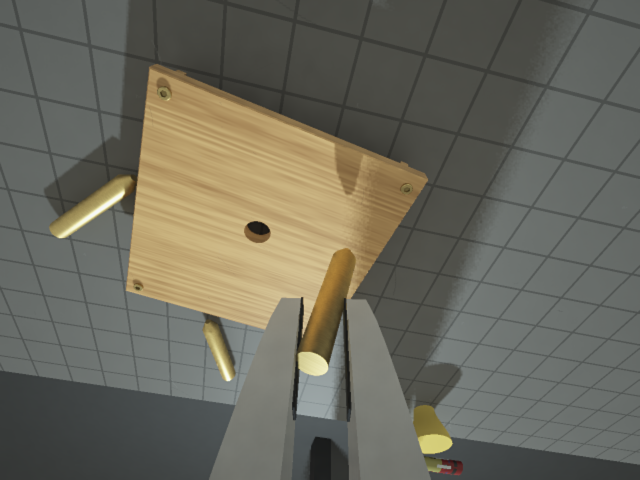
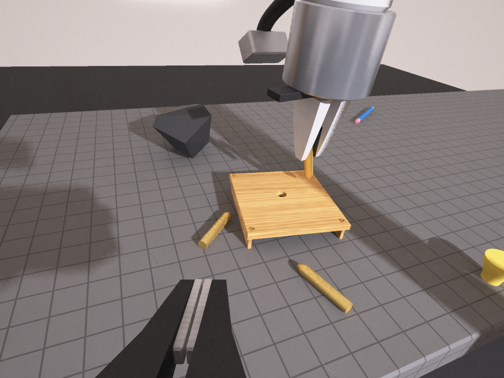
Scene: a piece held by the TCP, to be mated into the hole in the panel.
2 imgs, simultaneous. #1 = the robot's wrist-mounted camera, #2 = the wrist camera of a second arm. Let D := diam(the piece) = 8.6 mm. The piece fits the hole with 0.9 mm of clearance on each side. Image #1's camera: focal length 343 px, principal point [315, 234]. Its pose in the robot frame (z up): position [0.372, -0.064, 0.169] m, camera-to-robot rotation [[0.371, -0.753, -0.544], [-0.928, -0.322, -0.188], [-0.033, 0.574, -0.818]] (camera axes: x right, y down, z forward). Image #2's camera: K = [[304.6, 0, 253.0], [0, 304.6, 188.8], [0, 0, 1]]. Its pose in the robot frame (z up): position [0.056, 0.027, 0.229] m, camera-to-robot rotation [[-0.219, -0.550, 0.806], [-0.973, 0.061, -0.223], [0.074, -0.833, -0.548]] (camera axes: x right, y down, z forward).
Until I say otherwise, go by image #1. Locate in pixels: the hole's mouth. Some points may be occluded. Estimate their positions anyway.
[257, 232]

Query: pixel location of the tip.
[346, 251]

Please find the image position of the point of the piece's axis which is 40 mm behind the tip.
[320, 334]

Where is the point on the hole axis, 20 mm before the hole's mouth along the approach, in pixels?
[247, 265]

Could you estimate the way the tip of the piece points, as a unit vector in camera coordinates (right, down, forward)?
[0.25, -0.51, 0.82]

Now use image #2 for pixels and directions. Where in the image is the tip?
[309, 178]

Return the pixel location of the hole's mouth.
[281, 194]

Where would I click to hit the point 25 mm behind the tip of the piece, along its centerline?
[308, 157]

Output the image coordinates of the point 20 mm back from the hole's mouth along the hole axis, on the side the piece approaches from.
[284, 176]

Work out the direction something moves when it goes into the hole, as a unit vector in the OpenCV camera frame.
[-0.07, 0.83, 0.55]

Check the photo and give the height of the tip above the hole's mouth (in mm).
9.4 mm

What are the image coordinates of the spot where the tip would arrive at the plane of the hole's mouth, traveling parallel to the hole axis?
[307, 185]

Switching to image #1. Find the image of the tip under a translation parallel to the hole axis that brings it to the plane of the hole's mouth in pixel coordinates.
[345, 236]

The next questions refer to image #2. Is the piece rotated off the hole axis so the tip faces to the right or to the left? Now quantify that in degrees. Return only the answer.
Right, 11 degrees

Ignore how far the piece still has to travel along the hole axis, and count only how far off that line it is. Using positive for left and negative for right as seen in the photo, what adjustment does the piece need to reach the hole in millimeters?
+24.4 mm

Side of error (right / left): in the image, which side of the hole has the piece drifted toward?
Right

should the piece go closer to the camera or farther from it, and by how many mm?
closer to the camera, 23.9 mm

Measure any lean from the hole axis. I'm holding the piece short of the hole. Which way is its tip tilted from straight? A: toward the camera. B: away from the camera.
B

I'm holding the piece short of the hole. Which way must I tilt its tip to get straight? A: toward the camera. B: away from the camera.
A

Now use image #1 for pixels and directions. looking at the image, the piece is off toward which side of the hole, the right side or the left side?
the right side
